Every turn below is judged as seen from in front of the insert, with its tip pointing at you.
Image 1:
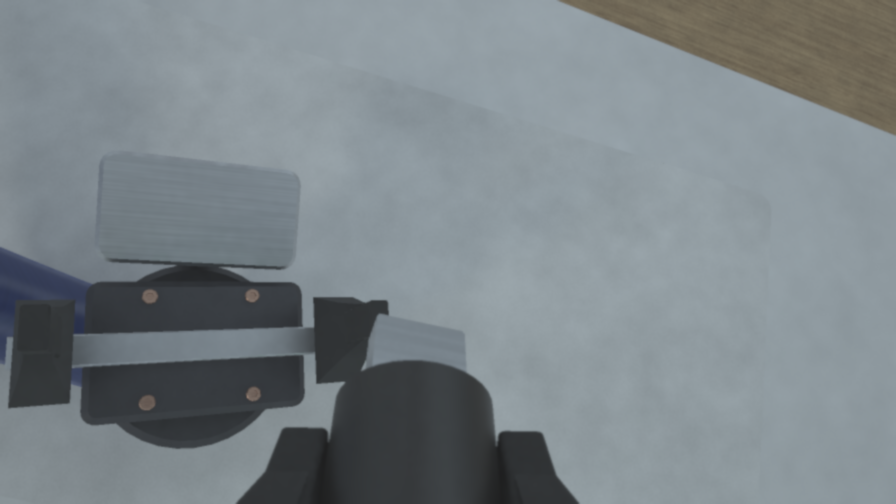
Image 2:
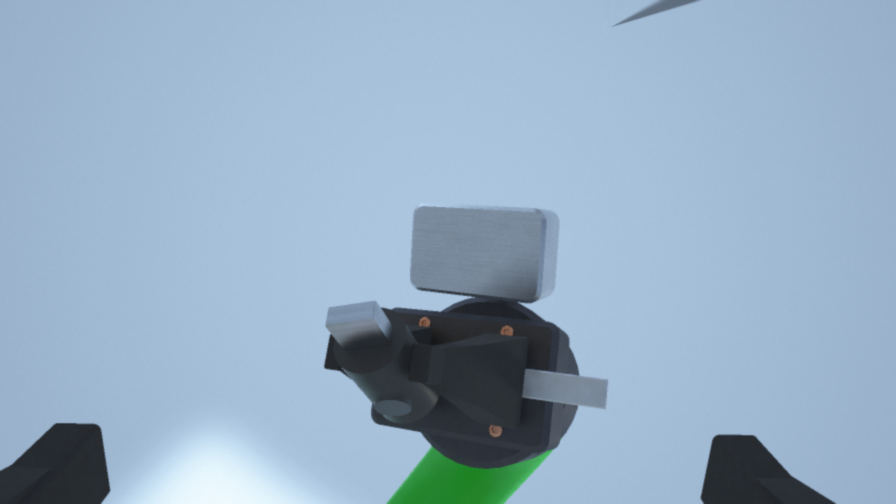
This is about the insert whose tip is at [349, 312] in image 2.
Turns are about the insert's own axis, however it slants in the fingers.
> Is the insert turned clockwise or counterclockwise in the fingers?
counterclockwise
